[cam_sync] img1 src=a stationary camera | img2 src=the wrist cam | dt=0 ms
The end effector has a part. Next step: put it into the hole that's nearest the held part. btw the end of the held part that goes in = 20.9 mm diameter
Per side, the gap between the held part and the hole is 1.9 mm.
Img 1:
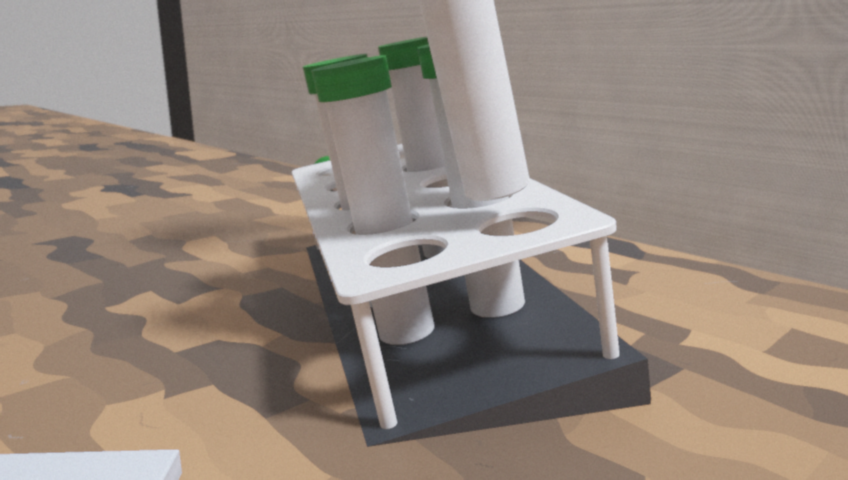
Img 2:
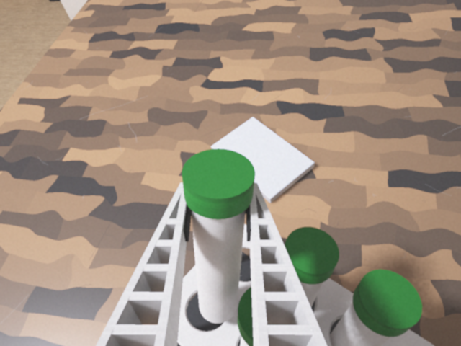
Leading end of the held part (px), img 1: (497, 189)
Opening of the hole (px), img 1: (516, 221)
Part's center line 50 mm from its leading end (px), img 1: (462, 31)
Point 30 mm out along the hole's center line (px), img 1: (502, 128)
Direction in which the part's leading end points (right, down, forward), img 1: [0.24, 0.91, 0.34]
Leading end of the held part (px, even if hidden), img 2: (218, 304)
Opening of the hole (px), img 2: (207, 308)
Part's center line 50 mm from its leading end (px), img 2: (218, 254)
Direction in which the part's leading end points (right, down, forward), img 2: [-0.03, 0.73, 0.68]
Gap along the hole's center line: 9.8 mm
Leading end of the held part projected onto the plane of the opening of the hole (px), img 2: (218, 311)
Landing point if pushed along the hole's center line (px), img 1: (502, 218)
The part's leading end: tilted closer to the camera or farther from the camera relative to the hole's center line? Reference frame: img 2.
Closer
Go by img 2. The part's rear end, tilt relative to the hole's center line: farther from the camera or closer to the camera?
Farther
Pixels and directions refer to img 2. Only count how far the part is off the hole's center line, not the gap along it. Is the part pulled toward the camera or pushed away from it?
pulled
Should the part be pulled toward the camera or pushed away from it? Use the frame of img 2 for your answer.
pushed
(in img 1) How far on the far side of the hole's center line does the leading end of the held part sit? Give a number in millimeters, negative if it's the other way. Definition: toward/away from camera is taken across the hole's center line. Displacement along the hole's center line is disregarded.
5.1
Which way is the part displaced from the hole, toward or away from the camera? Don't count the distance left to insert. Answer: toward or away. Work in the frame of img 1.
away
